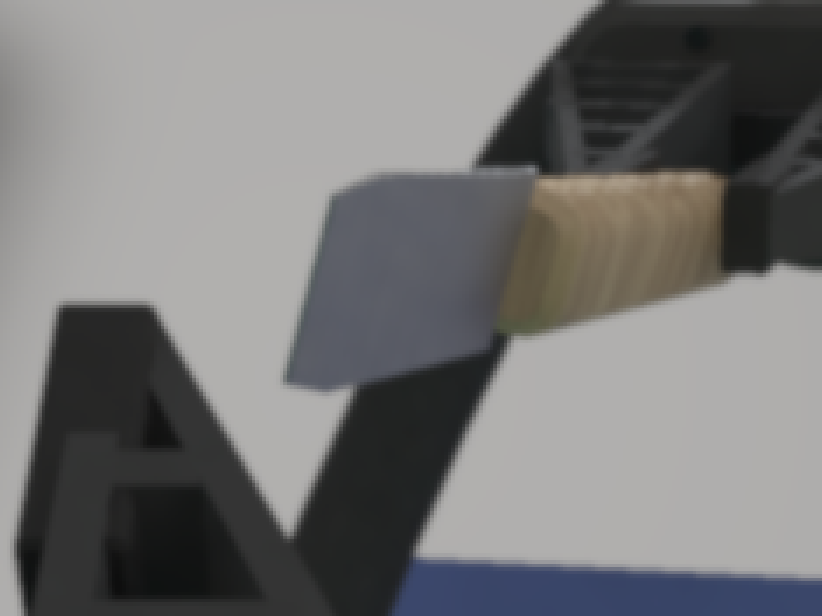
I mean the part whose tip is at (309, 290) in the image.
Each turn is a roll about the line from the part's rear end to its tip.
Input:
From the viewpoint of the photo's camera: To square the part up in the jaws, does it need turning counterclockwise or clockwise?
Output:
counterclockwise
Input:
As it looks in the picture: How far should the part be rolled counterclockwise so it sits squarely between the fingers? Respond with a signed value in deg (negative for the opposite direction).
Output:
13.4
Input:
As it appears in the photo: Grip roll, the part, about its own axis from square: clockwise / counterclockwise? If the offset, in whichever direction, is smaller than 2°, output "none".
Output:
clockwise
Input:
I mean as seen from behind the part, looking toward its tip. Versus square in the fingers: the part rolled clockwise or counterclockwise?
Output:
counterclockwise
